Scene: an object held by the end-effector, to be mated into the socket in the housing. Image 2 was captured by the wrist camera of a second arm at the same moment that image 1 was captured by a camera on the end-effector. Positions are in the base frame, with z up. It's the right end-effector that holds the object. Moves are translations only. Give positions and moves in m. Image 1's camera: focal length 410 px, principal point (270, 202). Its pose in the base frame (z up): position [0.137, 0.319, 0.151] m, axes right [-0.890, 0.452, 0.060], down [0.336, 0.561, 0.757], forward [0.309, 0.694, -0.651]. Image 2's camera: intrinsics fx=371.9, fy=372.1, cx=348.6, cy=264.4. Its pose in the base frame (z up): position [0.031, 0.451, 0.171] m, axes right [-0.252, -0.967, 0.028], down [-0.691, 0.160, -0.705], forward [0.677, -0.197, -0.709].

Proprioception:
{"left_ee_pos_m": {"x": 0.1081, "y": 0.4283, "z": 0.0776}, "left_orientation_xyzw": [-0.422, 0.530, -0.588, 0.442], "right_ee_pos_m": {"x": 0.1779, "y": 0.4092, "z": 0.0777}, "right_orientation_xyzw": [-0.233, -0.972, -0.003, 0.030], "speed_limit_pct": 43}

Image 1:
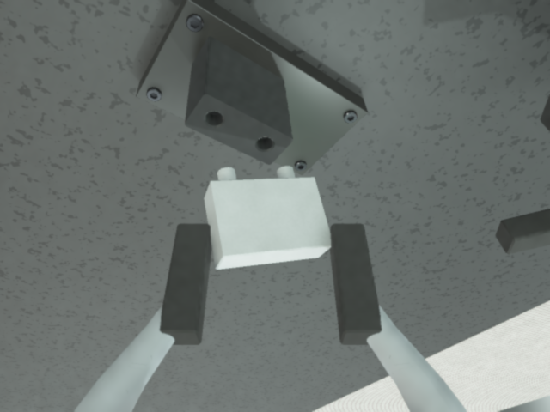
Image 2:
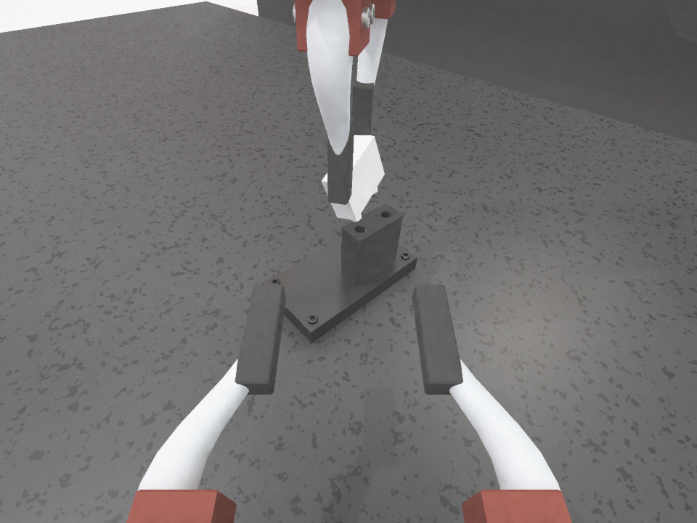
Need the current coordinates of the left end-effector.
{"x": 0.1081, "y": 0.4283, "z": 0.0776}
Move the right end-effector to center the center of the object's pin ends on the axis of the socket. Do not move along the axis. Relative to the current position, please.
{"x": 0.0020, "y": -0.0060, "z": 0.0000}
